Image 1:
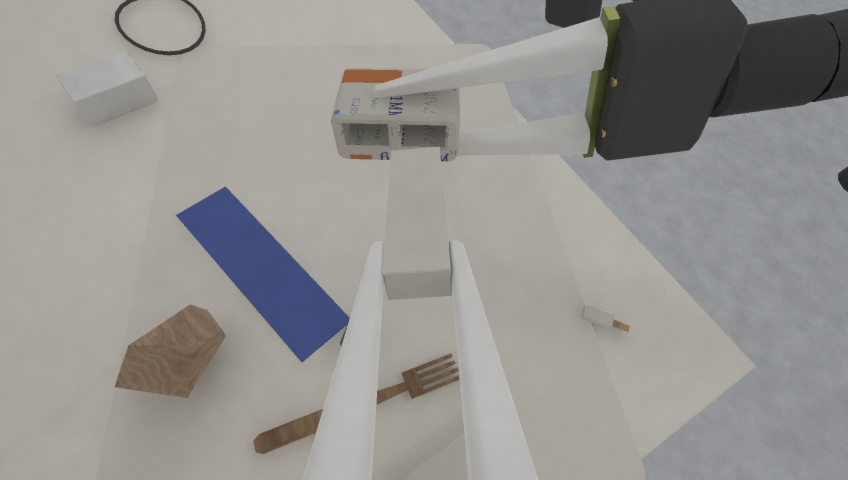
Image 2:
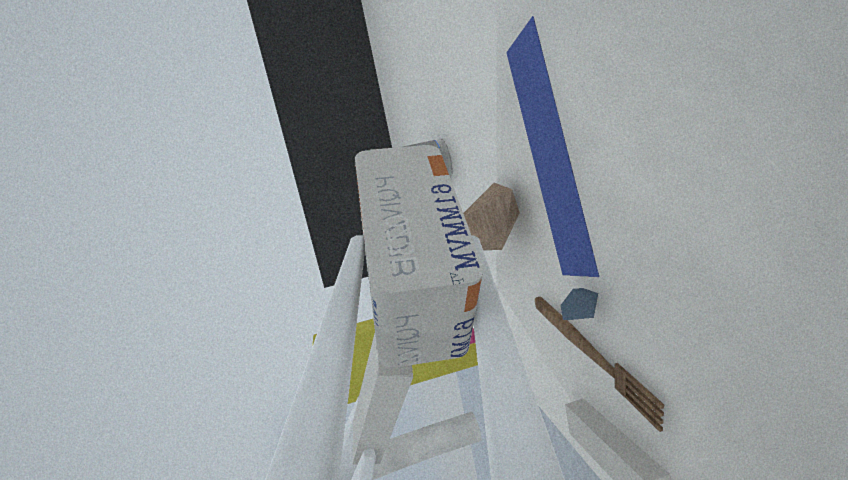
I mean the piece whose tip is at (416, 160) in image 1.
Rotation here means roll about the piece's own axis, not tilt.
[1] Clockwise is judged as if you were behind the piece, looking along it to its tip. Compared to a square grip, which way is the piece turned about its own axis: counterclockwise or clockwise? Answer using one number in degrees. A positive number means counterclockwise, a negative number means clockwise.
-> 5

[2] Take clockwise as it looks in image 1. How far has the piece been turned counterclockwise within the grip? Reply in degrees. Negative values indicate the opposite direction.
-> 5

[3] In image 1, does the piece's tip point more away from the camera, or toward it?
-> Away

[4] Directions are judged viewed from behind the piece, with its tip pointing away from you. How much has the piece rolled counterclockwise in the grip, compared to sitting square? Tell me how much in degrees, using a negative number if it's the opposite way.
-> 5

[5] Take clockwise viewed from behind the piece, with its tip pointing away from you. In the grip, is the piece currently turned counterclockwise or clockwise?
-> Counterclockwise
